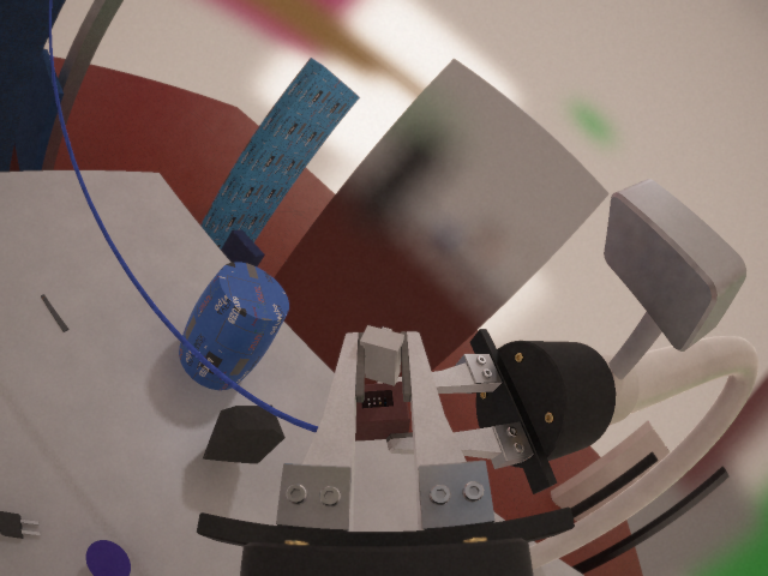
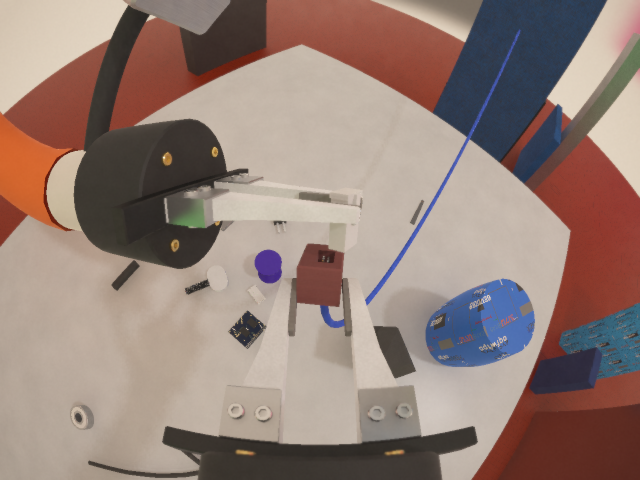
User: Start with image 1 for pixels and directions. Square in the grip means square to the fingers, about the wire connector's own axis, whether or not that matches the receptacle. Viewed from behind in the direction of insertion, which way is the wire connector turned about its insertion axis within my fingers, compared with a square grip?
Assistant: Clockwise
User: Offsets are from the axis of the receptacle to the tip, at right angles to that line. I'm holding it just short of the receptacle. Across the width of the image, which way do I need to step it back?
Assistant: To the left.
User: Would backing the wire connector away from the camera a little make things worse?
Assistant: Yes
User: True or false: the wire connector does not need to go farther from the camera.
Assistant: True
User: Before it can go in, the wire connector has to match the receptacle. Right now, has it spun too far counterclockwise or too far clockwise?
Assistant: clockwise
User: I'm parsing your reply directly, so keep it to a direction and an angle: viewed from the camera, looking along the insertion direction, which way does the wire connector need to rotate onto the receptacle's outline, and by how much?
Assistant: counterclockwise 24°
